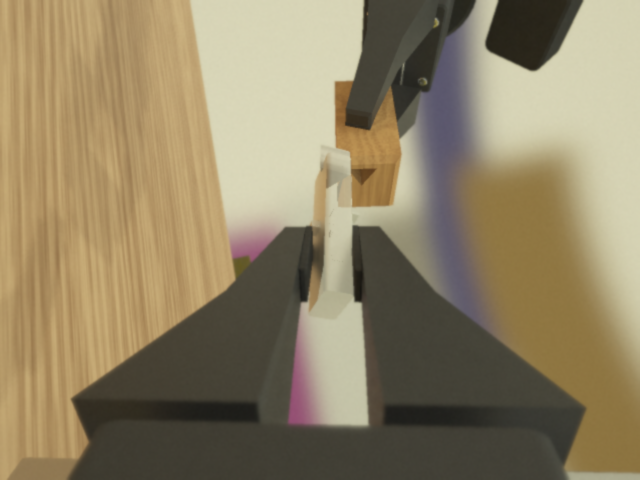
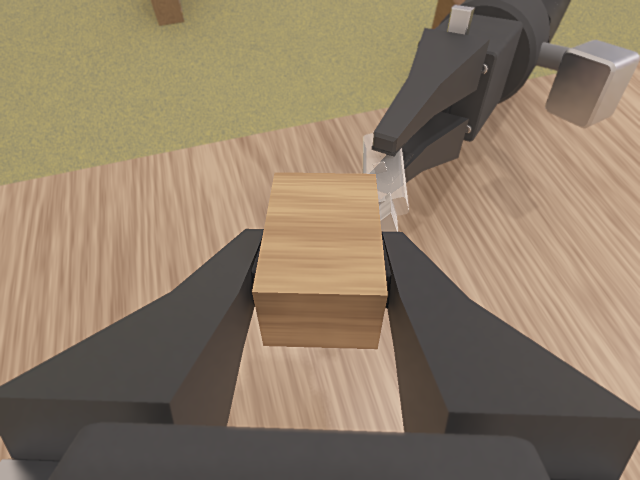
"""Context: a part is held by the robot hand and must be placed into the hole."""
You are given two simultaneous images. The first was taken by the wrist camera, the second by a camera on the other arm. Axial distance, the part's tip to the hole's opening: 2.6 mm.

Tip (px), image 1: (332, 153)
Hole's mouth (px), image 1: (362, 174)
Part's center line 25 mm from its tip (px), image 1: (331, 205)
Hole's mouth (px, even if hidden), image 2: (347, 205)
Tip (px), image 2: (386, 225)
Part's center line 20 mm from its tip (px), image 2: (384, 192)
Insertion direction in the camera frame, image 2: [-0.04, 0.72, -0.70]
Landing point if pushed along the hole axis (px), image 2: (386, 230)
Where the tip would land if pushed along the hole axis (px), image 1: (332, 148)
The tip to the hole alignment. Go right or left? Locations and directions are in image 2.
Left
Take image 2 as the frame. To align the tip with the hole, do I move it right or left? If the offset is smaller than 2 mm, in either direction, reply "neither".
Left
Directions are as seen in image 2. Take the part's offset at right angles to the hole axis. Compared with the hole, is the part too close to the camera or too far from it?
Too far
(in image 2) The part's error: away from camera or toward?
Away from the camera.
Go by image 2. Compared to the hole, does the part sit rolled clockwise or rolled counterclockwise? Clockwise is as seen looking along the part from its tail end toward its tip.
Clockwise
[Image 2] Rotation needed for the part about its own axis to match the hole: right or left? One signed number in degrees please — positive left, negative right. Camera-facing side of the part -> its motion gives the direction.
-20
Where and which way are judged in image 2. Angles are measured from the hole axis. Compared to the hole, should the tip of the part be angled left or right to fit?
Right.
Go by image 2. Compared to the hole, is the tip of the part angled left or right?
Left.
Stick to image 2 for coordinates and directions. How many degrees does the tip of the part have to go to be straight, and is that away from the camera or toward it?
2°, away from the camera
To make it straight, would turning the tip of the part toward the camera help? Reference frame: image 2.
No
